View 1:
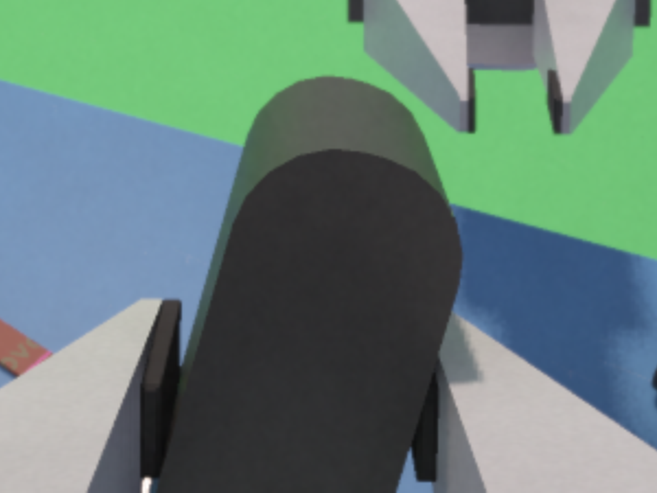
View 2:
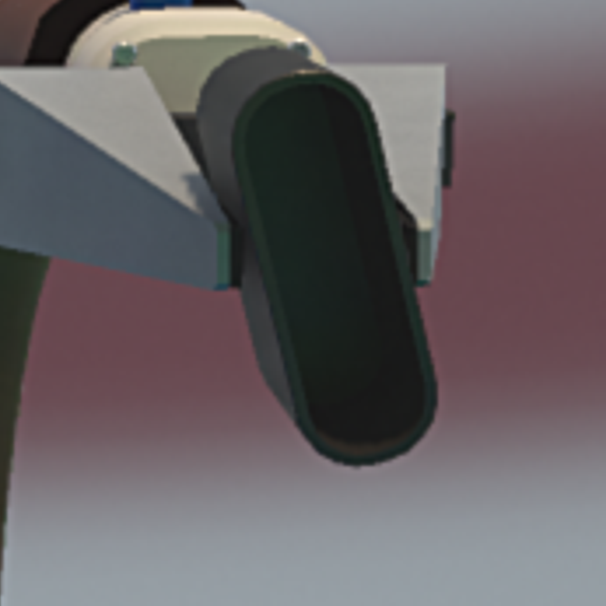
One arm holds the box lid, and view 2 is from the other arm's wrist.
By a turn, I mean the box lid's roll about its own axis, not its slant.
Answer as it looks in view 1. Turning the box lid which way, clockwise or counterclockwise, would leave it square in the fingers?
counterclockwise
